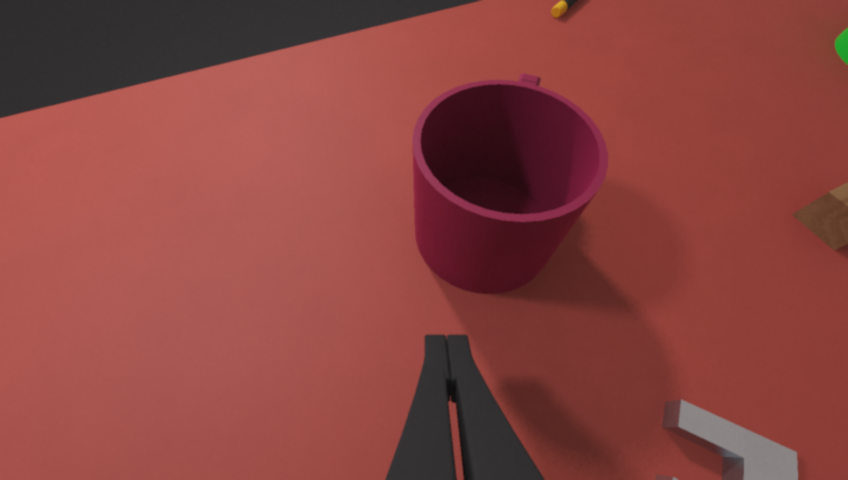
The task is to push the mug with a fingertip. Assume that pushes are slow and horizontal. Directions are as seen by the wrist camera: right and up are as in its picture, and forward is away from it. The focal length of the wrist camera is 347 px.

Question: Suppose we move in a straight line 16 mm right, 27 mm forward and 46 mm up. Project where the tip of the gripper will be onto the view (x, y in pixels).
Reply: [475, 233]

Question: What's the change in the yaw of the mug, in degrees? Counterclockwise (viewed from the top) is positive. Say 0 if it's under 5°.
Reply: 0

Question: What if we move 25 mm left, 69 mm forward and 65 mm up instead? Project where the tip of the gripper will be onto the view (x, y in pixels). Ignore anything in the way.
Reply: [397, 203]

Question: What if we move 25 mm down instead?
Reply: [445, 406]

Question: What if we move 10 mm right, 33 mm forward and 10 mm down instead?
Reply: [461, 344]

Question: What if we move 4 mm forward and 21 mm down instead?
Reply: [445, 392]
